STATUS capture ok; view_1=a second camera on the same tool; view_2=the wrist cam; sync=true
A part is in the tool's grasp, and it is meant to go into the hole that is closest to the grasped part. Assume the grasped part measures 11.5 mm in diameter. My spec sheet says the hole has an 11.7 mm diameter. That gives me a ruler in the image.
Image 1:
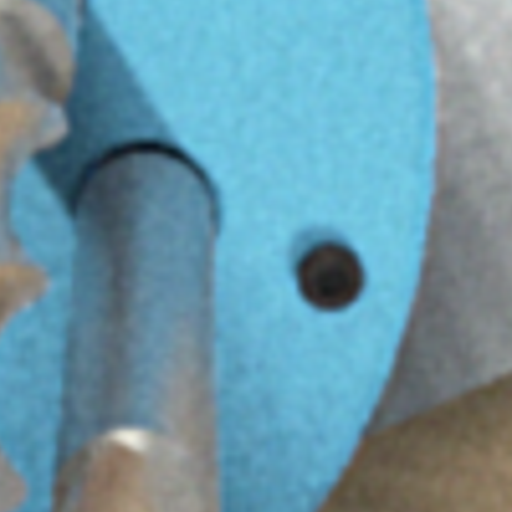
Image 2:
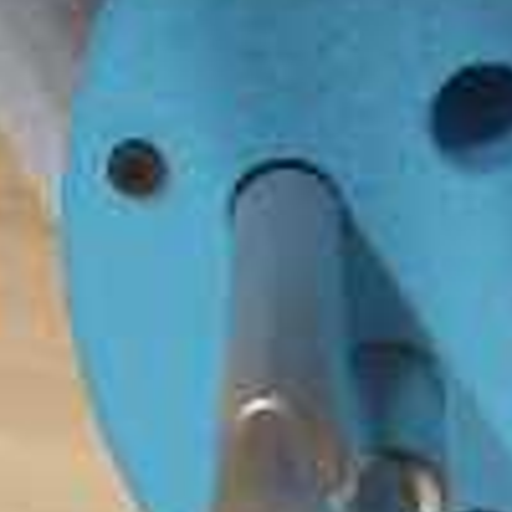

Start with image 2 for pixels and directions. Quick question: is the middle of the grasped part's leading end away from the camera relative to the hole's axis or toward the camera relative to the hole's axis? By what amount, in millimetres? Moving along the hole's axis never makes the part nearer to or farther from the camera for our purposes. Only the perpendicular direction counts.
0.0 mm

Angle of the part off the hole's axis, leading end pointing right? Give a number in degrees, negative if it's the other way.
0

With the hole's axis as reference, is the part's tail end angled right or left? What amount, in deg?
0 degrees

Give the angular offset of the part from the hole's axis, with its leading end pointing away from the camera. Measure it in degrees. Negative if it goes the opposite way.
0
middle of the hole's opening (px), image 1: [145, 211]
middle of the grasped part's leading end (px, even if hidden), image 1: [145, 212]
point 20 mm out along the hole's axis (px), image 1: [142, 304]
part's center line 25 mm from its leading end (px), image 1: [141, 331]
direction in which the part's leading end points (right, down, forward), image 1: [0.00, -0.46, 0.89]
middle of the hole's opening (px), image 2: [288, 216]
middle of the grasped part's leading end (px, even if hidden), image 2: [288, 216]
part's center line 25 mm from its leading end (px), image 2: [284, 314]
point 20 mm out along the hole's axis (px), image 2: [285, 292]
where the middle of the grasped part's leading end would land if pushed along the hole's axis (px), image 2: [288, 216]
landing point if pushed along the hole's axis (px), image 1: [145, 211]

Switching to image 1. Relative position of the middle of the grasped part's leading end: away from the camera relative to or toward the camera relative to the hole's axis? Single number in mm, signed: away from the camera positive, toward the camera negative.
0.0
